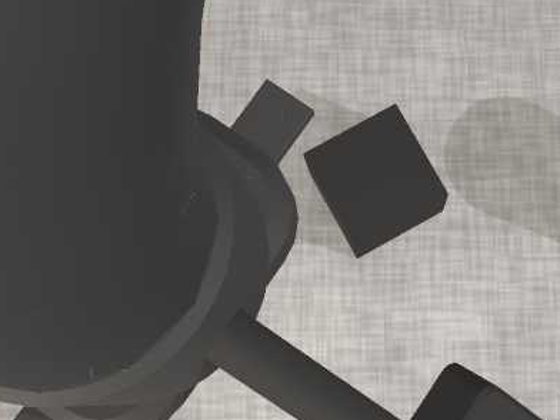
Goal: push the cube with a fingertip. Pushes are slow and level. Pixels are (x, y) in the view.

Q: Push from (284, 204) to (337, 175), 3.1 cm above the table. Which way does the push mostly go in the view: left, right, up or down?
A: right

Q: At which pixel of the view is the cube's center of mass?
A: (375, 183)

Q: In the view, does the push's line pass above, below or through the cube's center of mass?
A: Above it

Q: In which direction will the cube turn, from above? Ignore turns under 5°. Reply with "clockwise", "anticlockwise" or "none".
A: clockwise
